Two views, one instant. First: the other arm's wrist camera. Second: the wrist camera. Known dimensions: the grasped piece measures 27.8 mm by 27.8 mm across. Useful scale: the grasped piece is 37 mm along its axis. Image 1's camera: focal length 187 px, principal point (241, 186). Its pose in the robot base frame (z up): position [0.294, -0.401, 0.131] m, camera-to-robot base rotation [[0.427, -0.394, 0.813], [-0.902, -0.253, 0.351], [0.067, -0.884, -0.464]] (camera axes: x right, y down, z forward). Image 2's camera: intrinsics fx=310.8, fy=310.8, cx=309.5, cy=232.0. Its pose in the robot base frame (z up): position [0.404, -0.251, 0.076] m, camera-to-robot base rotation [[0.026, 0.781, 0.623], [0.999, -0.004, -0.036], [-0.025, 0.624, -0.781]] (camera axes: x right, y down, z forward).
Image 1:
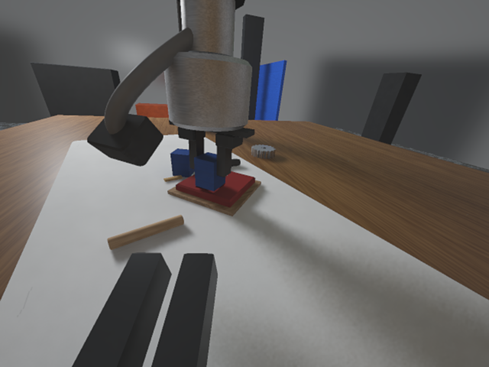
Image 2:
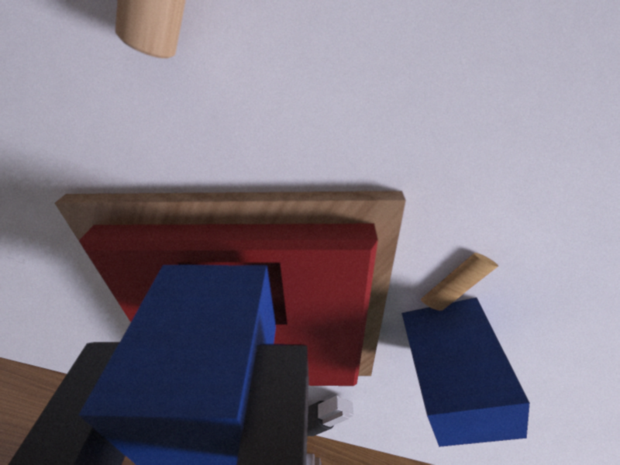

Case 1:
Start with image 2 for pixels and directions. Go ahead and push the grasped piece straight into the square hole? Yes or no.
No. Shift the grasped piece 3.4 mm right and 2.2 mm to the far side. Then push it straight in.
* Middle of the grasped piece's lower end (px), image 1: (210, 184)
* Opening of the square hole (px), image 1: (210, 185)
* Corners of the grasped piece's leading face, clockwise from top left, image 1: (195, 185), (208, 177), (225, 182), (213, 191)
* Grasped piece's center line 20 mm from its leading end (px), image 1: (210, 170)
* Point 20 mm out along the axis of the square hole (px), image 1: (210, 171)
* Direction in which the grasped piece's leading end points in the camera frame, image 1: [-0.07, 0.88, 0.46]
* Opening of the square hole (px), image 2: (237, 296)
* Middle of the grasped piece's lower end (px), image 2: (224, 299)
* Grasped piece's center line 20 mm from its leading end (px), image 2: (204, 364)
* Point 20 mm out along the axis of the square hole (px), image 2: (221, 356)
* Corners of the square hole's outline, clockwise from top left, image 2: (177, 262), (280, 262), (287, 324), (202, 324)
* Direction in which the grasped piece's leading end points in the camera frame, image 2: [0.03, -0.62, 0.78]
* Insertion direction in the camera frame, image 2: [0.03, -0.62, 0.78]
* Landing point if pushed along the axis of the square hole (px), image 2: (227, 289)
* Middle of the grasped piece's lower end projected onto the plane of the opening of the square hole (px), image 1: (210, 186)
